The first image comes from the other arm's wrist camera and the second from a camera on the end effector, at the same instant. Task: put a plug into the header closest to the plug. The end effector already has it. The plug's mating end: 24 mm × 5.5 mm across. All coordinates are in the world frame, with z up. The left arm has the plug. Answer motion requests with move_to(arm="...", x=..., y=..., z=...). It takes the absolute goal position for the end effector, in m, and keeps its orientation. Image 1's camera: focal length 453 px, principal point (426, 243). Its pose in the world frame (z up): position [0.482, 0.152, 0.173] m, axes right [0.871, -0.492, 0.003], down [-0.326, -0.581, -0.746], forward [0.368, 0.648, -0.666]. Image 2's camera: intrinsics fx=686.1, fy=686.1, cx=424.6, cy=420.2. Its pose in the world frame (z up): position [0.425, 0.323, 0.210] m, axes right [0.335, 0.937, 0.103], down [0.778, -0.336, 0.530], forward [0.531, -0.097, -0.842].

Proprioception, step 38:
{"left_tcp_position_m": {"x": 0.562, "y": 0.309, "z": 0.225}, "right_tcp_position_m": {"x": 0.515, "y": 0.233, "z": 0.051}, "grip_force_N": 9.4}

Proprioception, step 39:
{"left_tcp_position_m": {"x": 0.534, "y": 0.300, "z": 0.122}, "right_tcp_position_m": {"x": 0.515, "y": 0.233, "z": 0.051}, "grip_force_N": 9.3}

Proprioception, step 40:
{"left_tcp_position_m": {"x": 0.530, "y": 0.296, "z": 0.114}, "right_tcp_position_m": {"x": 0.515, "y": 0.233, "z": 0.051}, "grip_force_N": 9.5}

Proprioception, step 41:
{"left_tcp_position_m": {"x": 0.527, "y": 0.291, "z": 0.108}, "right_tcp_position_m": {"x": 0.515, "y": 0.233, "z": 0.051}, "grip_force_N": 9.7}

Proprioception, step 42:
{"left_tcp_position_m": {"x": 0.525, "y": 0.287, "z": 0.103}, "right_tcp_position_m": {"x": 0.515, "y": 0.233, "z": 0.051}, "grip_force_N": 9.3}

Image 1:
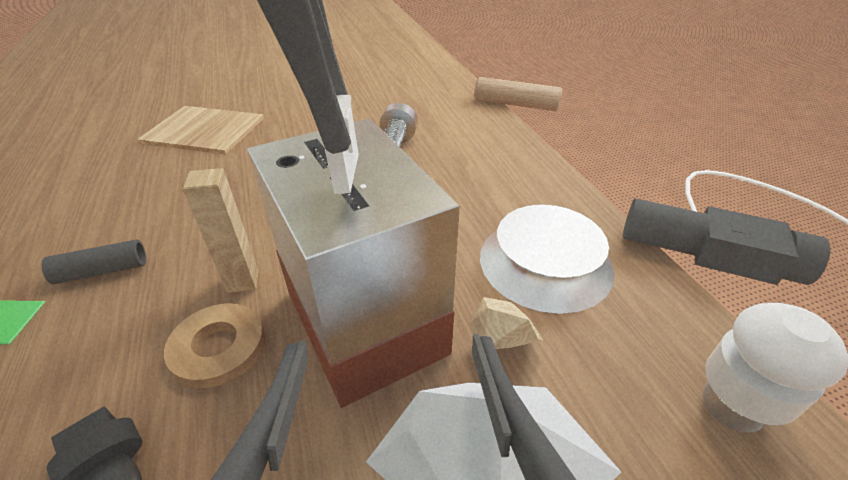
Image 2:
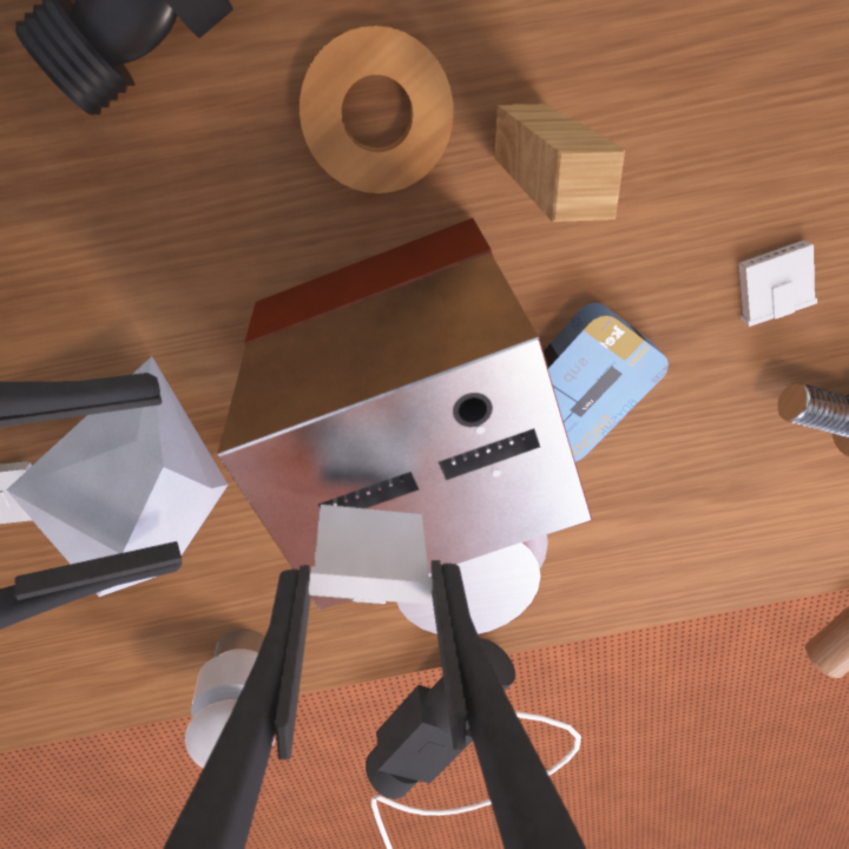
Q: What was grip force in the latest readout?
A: 9.3 N
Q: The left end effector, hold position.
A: move_to(arm="left", x=0.525, y=0.287, z=0.103)
